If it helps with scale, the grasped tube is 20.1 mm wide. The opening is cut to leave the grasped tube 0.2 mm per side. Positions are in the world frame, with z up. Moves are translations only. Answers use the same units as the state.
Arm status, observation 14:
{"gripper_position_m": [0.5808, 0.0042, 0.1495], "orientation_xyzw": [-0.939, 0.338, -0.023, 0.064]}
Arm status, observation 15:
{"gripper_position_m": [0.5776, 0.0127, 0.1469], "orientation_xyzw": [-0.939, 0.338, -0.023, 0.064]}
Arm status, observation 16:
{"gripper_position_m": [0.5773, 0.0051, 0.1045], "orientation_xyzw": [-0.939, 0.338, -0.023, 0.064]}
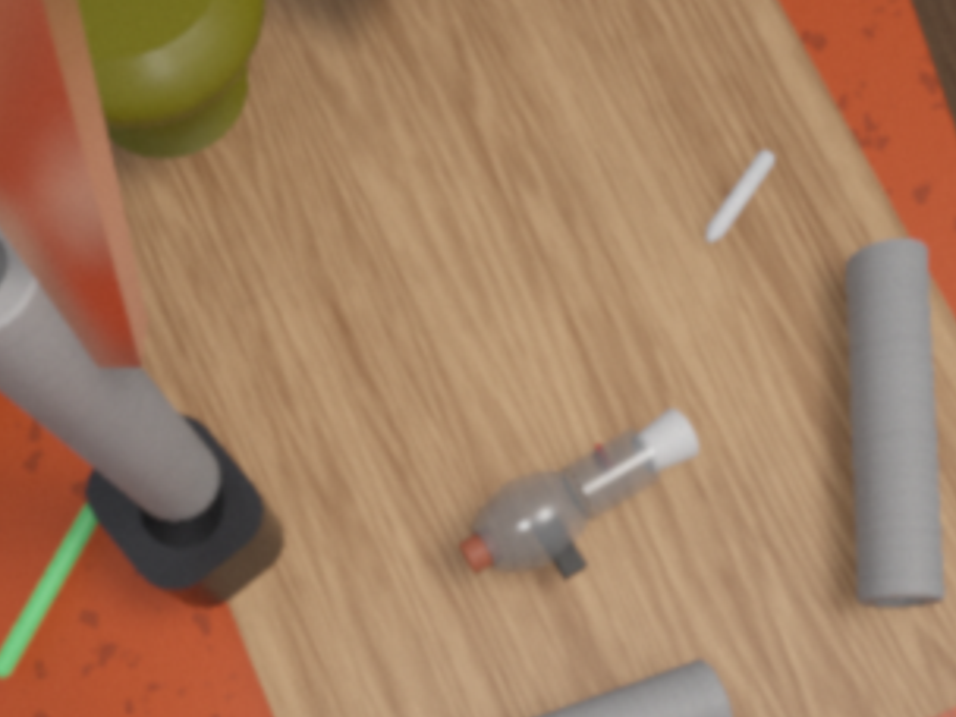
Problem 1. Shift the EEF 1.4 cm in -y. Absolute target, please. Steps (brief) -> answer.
Now at [0.5773, 0.0051, 0.1045]
Move by [0.0000, -0.0140, 0.0000]
x: 0.5773 + 0.0000 = 0.5773
y: 0.0051 - 0.0140 = -0.0089
z: 0.1045 + 0.0000 = 0.1045
Final answer: [0.5773, -0.0089, 0.1045]
